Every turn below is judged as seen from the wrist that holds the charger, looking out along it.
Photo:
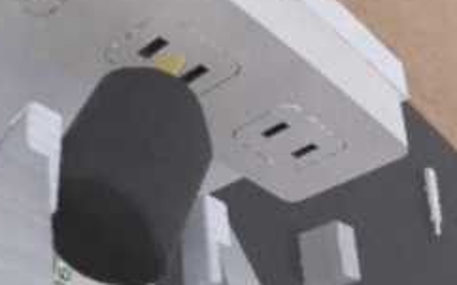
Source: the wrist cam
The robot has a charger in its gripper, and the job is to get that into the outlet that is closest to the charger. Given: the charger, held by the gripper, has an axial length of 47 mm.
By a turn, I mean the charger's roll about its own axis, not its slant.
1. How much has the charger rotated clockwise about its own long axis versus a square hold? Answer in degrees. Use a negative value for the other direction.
30
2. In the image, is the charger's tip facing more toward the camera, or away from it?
away
